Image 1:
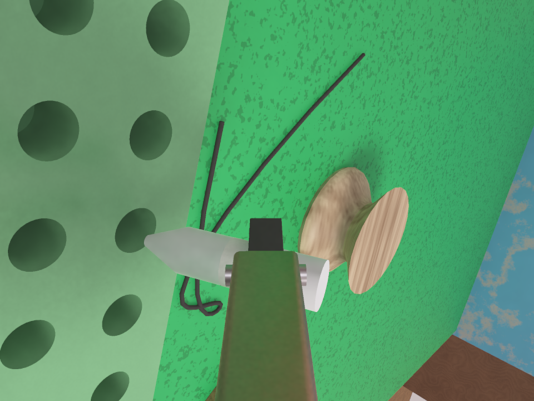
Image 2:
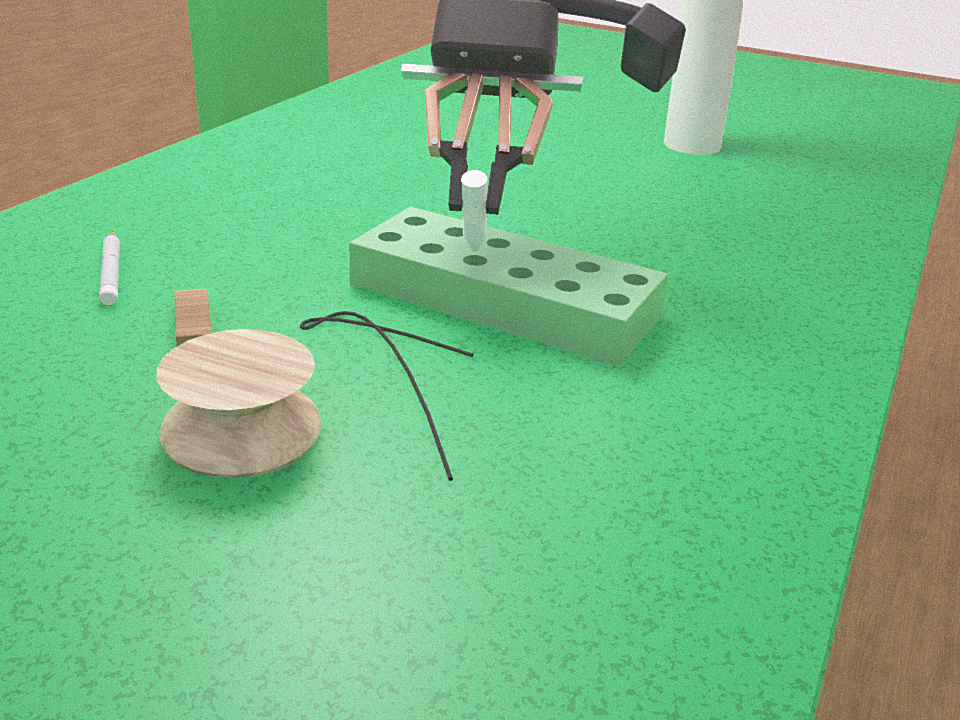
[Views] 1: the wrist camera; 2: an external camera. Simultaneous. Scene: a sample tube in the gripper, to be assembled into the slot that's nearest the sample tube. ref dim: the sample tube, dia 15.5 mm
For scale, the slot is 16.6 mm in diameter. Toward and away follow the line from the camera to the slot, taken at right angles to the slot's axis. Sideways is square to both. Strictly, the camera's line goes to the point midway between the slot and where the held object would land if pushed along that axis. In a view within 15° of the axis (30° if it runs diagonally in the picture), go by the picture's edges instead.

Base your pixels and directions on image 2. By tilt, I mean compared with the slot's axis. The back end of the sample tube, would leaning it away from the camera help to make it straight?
Yes
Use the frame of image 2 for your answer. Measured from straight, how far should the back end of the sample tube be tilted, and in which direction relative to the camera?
20°, away from the camera
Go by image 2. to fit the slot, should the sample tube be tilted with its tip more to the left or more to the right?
left
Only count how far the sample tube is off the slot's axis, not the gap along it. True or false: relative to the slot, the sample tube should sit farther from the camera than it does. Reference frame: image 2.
False
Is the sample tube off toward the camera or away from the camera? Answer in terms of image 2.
away from the camera
